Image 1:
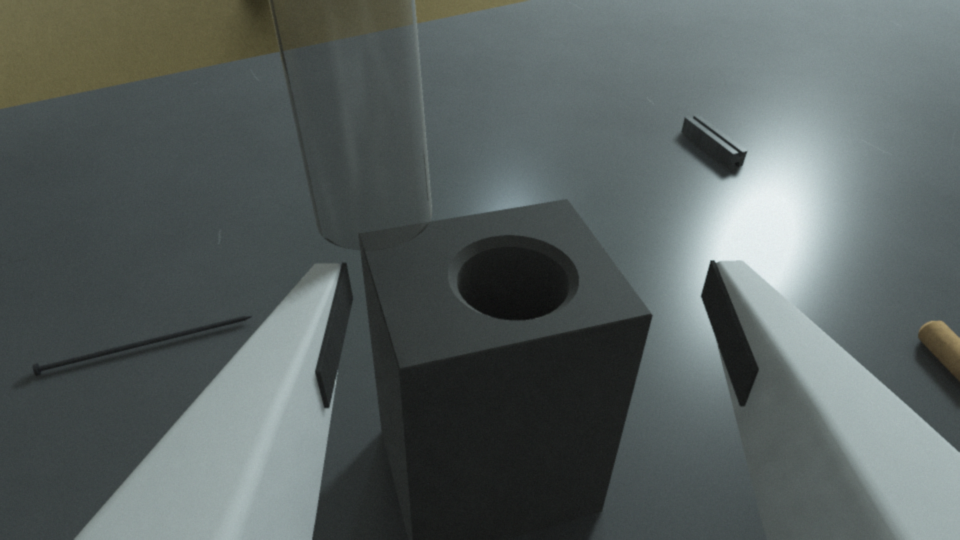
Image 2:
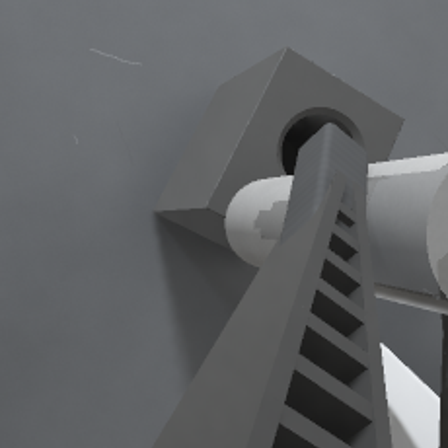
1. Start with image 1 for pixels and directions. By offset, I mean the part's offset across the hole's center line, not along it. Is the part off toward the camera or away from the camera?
away from the camera
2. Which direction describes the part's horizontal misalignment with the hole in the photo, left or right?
Left
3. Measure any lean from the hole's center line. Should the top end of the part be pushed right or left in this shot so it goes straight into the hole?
Right.
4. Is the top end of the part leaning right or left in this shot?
Left.
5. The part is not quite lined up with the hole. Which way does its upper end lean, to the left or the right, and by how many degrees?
To the left, 2.6°
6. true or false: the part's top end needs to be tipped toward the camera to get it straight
true
